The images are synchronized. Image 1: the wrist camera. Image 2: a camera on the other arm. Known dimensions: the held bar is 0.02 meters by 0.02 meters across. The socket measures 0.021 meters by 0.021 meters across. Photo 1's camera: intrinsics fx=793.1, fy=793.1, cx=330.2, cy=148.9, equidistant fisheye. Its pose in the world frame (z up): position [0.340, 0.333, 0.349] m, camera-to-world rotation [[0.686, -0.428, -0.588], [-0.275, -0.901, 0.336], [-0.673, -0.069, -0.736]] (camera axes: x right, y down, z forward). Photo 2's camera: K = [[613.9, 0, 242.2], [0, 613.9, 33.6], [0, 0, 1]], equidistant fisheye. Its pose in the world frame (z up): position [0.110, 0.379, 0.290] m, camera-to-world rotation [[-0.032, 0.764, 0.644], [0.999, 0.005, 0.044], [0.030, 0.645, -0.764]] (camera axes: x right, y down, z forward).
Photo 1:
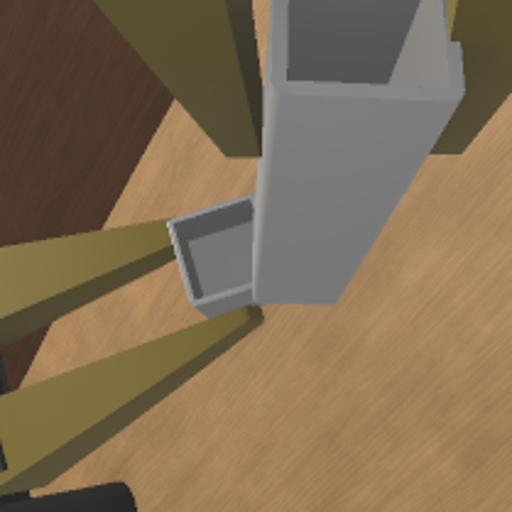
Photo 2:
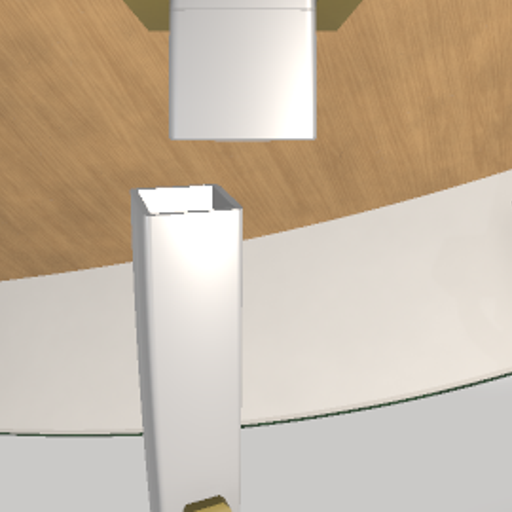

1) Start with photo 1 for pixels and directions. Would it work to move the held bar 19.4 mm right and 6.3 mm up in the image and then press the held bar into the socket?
Not yet. That move goes the wrong way. Swing the held bar's back end 7.5° left and 2.0° down in the image, pivoting on its tip. Twist it 18.1° counterclockwise, as seen from its back end. Shift the held bar 19.4 mm left and 6.3 mm up in the image. Then slide it straight in.
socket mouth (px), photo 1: [222, 248]
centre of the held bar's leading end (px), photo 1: [295, 262]
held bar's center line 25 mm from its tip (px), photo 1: [304, 232]
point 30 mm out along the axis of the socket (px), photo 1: [202, 217]
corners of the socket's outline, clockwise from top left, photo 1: [173, 223], [250, 198], [274, 274], [194, 300]
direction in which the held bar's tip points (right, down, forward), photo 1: [-0.11, 0.37, 0.92]
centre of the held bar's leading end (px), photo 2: [183, 198]
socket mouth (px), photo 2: [242, 136]
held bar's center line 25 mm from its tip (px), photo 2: [185, 306]
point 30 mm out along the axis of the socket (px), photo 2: [242, 298]
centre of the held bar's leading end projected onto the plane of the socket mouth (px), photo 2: [183, 132]
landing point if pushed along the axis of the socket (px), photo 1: [298, 273]
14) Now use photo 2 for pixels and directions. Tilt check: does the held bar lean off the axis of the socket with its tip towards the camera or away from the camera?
towards
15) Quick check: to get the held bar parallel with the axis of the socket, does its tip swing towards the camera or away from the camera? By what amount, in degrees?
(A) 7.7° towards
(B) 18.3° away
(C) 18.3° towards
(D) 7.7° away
D
